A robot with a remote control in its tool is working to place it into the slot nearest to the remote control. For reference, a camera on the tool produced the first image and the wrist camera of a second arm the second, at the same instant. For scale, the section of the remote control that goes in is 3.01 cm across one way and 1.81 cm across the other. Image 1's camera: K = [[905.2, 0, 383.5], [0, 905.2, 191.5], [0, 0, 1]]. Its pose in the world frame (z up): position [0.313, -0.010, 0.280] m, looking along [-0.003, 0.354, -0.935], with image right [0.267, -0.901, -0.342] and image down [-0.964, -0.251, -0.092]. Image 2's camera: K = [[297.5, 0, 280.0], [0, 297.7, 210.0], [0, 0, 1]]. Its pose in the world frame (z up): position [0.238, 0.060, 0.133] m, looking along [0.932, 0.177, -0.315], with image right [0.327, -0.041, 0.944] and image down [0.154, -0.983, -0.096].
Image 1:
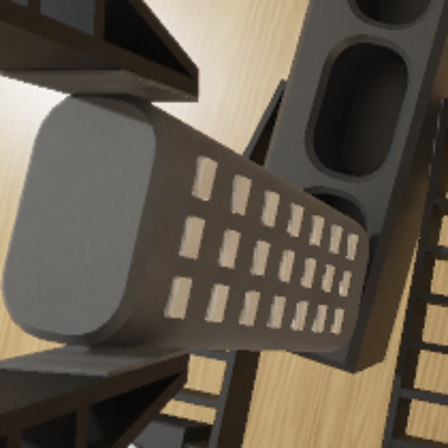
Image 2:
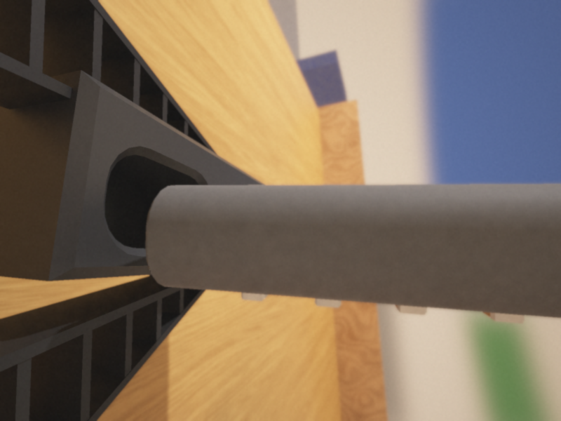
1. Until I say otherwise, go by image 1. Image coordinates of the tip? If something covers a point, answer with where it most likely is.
[325, 282]

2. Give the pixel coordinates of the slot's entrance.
[316, 260]

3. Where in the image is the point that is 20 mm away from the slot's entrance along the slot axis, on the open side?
[284, 260]

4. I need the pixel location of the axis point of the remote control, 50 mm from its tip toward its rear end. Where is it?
[240, 258]

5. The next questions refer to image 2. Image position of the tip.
[190, 233]

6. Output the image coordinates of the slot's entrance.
[170, 207]

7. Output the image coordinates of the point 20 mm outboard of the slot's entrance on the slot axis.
[249, 206]

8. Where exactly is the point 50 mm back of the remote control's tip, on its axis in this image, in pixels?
[457, 242]

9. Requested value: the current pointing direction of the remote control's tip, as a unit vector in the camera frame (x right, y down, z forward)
[-0.97, -0.01, 0.22]

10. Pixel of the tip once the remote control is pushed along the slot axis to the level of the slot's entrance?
[157, 232]

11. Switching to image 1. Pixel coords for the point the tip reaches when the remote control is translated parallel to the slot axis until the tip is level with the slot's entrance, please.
[336, 281]

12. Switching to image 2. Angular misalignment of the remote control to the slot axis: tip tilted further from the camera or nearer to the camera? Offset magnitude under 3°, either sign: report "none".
Nearer

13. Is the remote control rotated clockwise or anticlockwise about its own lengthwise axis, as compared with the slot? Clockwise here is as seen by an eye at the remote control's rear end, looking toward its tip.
Anticlockwise

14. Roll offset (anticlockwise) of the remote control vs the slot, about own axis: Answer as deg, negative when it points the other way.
6.8

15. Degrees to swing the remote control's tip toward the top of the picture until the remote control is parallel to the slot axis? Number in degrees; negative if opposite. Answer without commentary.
-1.2

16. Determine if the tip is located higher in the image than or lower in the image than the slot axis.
Lower

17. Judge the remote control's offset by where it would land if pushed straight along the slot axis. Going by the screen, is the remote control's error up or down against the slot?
The error is down on the screen.

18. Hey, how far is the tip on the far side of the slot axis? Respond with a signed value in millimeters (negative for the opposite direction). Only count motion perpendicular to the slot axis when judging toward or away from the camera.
-4.1

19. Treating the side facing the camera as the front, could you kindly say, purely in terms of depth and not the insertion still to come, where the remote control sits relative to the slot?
In front of it

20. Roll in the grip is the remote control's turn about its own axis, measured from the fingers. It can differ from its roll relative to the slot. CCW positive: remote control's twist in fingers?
-7.3°

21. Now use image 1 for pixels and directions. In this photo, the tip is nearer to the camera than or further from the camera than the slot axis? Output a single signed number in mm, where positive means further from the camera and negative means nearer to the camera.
-4.6

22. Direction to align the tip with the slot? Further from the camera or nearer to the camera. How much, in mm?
Further, 4.6 mm

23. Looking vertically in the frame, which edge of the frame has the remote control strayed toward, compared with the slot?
The bottom edge

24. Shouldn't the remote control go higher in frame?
Yes
